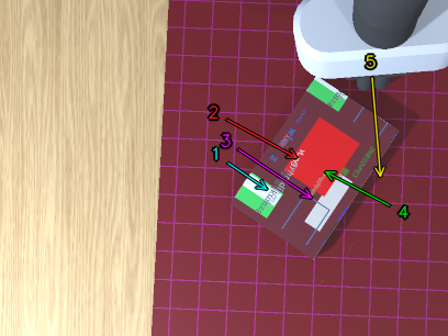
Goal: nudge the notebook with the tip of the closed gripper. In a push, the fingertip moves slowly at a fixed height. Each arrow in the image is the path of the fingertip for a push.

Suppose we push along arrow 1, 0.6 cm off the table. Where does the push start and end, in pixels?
From (228, 163) to (266, 188)

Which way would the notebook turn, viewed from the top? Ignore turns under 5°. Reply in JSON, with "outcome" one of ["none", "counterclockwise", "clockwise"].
{"outcome": "counterclockwise"}
